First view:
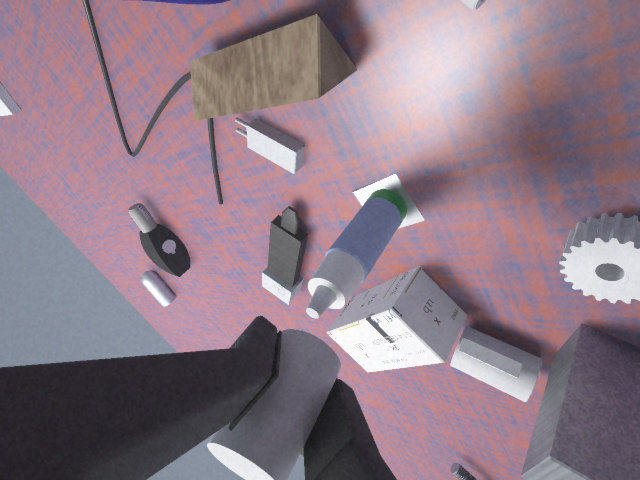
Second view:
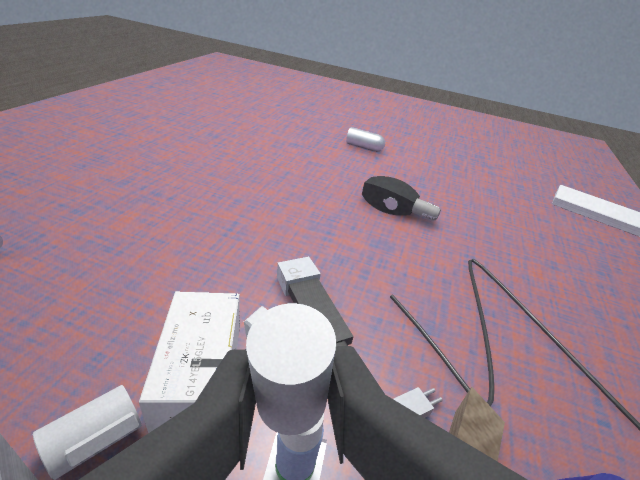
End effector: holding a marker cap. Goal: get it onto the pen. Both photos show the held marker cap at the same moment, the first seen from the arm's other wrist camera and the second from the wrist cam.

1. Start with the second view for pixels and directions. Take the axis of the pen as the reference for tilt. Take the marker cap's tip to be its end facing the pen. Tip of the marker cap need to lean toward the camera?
Yes
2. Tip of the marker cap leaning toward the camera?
No
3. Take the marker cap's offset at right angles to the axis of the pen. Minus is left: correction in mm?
4 mm
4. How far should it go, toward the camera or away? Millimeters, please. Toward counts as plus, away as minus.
-4 mm
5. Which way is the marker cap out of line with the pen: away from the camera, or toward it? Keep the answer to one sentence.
It is out of line toward the camera.
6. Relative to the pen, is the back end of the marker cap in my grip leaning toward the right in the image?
No
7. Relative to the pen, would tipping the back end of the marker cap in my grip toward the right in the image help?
Yes
